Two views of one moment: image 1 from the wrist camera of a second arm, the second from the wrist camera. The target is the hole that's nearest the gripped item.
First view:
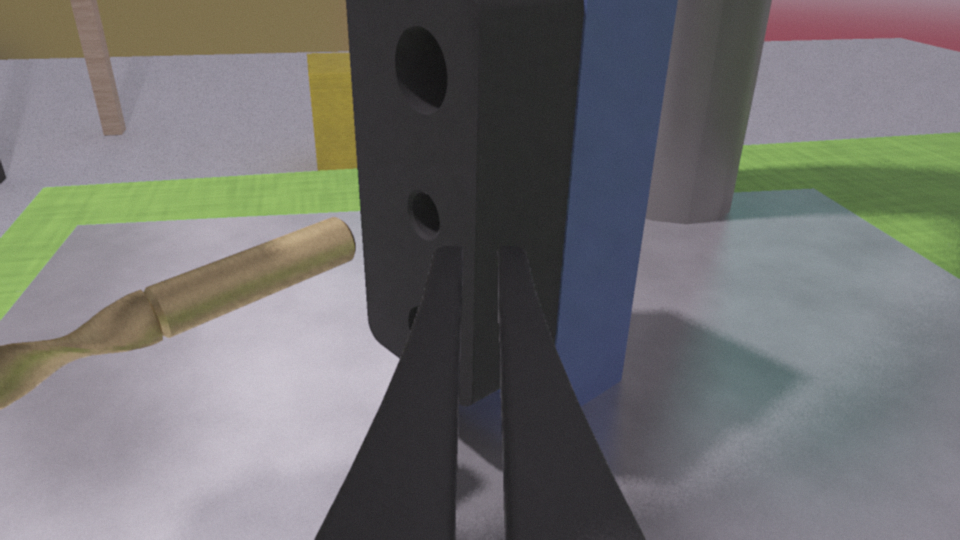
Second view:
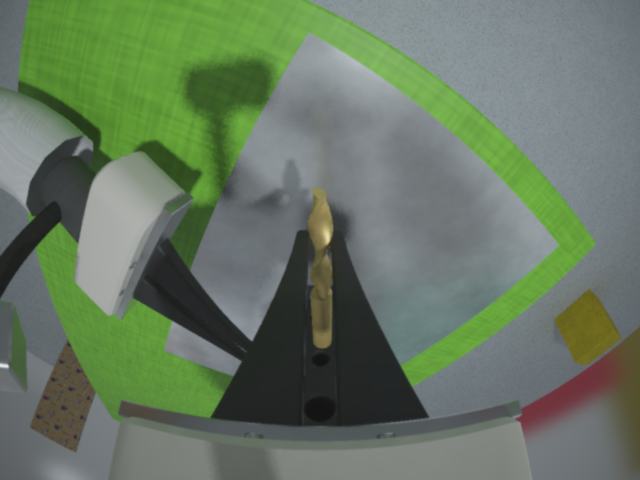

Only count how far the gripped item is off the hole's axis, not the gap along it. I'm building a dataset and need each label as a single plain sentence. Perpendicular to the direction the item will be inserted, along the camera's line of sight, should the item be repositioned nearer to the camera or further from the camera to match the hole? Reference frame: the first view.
It should be repositioned nearer to the camera.
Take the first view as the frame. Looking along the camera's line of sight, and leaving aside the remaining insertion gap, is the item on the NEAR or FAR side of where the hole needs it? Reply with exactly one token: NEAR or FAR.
FAR
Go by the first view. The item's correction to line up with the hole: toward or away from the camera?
Toward
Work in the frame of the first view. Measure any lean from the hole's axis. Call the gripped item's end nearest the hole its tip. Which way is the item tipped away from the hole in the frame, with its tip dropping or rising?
rising
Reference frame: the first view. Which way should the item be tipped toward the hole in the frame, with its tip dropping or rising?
dropping
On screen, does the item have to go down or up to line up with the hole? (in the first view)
Down
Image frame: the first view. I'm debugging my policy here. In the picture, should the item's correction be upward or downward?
Downward
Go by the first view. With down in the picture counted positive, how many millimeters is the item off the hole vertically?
-0.7 mm
